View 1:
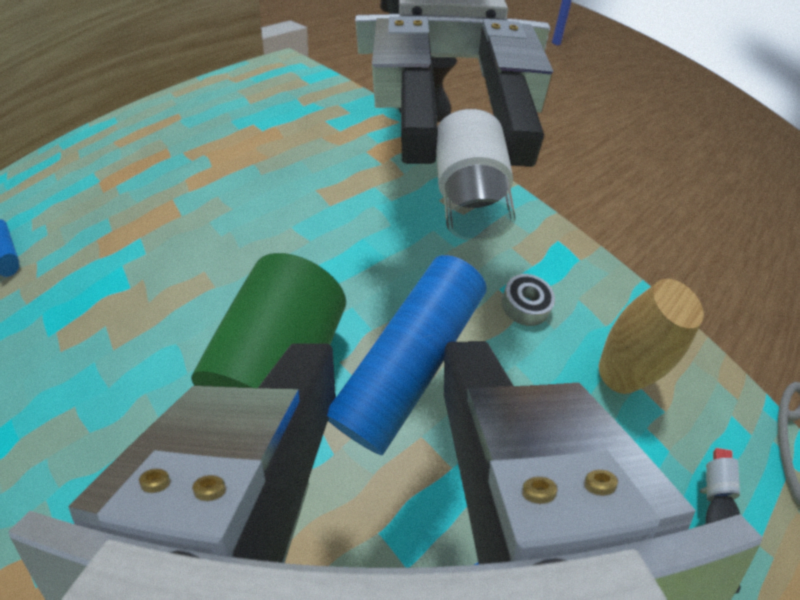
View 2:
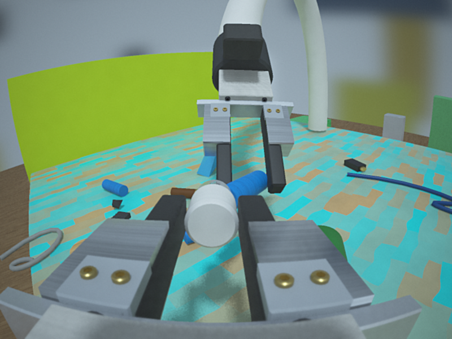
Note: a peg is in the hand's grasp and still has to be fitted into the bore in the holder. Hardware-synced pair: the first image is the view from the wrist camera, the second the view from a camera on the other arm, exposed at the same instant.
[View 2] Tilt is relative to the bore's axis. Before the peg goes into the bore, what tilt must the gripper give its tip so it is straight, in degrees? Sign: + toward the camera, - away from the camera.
+2°

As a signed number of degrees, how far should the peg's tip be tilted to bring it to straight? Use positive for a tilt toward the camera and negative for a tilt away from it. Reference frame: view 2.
+2°

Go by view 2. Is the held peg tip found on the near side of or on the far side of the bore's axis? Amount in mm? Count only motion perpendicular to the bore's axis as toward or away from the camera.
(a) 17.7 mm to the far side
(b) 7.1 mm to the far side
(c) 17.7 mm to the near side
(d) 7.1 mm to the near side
b

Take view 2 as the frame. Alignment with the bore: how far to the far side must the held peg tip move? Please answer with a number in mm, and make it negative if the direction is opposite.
-7.1

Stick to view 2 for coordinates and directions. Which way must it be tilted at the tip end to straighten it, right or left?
right
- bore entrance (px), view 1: (480, 221)
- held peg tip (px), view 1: (459, 277)
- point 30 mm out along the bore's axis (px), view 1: (490, 309)
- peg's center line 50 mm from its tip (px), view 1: (364, 419)
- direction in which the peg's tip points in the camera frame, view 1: [0.53, -0.74, 0.41]
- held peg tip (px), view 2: (225, 200)
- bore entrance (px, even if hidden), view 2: (213, 197)
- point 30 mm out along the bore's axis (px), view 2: (215, 184)
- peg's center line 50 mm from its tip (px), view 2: (256, 182)
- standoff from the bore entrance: 15.7 mm
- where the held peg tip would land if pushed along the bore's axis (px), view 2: (225, 208)
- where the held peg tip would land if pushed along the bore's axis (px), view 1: (455, 234)

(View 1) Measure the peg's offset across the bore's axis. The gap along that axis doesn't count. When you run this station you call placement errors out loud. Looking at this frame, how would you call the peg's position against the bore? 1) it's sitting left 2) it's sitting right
1

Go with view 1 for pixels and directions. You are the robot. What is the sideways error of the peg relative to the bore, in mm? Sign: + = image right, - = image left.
-8.2 mm
